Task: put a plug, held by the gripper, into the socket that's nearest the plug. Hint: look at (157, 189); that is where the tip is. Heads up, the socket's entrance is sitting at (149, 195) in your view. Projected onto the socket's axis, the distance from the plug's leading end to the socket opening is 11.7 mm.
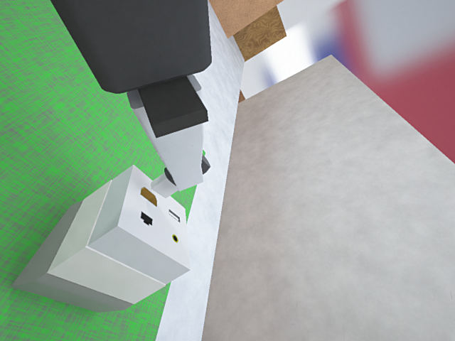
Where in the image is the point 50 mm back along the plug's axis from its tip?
(202, 158)
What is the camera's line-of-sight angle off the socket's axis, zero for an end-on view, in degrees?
62°
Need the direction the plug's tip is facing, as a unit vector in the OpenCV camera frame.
[-0.83, 0.54, 0.15]
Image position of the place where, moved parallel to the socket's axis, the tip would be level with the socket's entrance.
(148, 195)
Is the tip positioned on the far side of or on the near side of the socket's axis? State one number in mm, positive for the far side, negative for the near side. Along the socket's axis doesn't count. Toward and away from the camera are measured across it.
-2.0
